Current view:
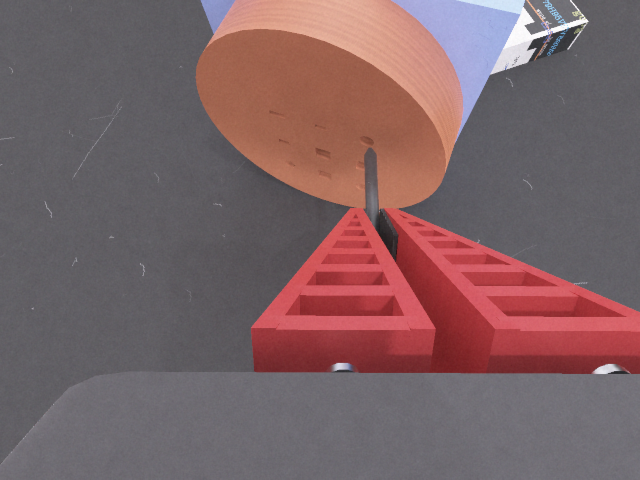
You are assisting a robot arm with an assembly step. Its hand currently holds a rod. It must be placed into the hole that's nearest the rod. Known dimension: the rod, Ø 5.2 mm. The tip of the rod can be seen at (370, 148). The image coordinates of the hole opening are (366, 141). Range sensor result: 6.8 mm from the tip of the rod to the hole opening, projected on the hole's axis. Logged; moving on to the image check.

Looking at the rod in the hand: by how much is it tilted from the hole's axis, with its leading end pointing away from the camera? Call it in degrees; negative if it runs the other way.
-1
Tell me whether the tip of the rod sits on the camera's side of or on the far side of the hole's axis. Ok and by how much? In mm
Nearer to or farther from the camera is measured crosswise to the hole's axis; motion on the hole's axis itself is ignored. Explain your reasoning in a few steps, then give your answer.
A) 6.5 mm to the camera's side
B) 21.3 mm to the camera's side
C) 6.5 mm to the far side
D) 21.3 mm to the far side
Leading end at (370, 148), hole at (366, 141)
Gap along the axis ≈ 6.8 mm
Pushed straight in, it lands at (375, 135)
Its miss has a component of 9.1 px towards the camera
Scale that way ≈ 1.39 px/mm
Offset = 9.1 / 1.39 = 6.5 mm
Answer: A
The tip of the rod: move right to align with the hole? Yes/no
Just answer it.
No
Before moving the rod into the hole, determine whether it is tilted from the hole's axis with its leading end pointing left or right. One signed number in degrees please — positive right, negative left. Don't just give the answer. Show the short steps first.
Leading end at (370, 148)
30 mm back along its center line: (372, 218)
If it were straight, that would be at (344, 212)
The difference has a component of 28.7 px right
At about 2.6 px/mm, that's 28.7 / 2.6 = 11.0 mm
Its back end leans asin(11.0 / 30) = 22° that way, so its leading end points left
Answer: -22
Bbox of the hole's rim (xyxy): [359, 136, 374, 146]
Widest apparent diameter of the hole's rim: 16 px
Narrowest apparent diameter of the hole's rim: 9 px
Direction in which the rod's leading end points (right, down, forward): [0.00, -0.97, 0.26]
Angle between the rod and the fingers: 53°
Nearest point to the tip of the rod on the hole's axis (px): (361, 154)
